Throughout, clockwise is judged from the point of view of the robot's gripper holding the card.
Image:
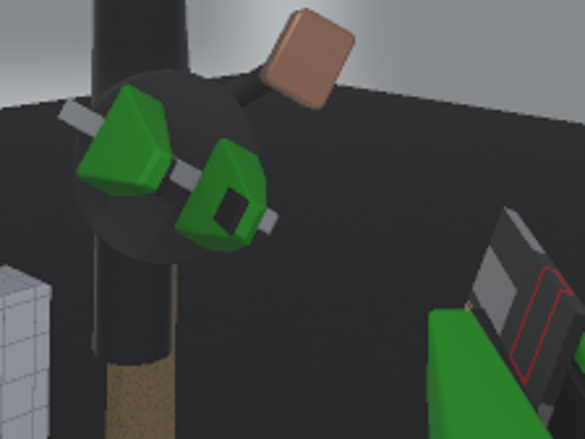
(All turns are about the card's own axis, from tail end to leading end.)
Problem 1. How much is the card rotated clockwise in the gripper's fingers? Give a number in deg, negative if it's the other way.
20
